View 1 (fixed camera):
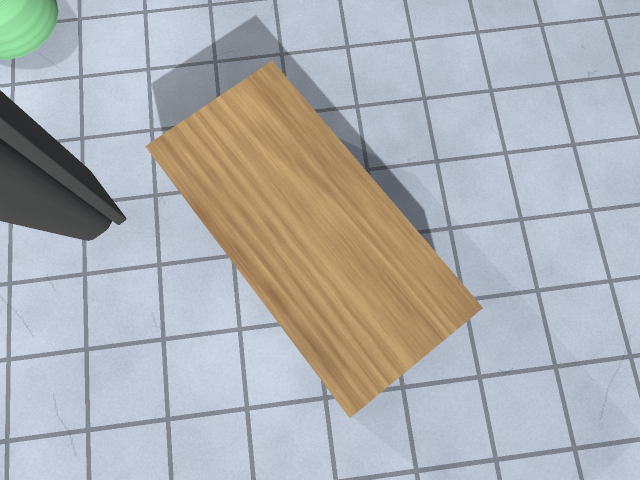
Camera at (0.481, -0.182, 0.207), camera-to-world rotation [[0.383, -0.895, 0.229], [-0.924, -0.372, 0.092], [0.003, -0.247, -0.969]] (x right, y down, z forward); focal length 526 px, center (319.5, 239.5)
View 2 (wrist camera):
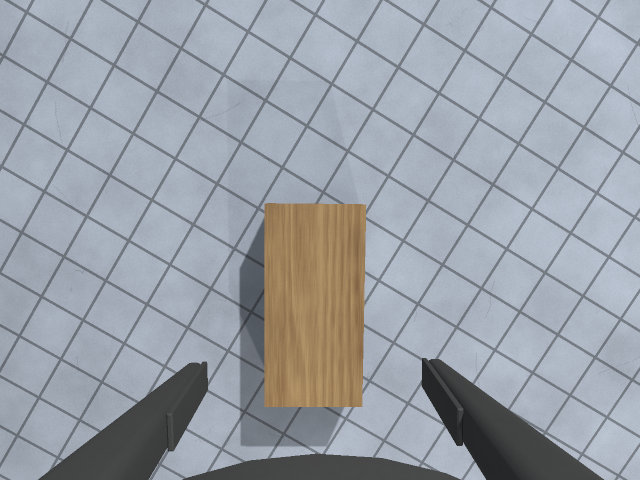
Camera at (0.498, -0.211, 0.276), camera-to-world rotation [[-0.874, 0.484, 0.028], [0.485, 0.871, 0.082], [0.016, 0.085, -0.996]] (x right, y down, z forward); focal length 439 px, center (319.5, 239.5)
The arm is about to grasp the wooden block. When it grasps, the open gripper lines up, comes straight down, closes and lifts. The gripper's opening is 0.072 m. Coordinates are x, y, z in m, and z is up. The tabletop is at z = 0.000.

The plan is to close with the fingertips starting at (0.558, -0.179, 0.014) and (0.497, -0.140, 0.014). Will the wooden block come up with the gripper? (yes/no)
yes
